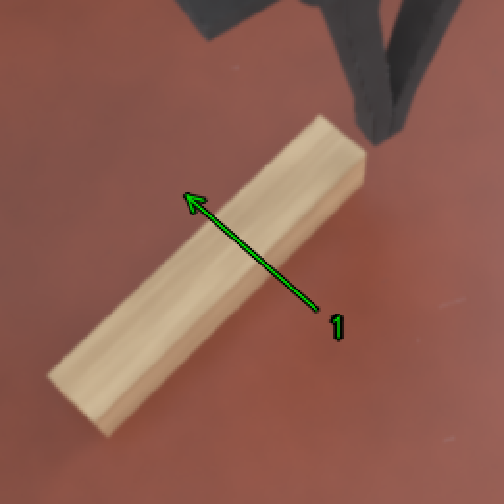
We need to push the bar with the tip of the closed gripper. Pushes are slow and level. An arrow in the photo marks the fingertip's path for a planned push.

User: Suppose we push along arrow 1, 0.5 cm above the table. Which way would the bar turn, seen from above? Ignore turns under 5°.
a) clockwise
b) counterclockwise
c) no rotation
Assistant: b
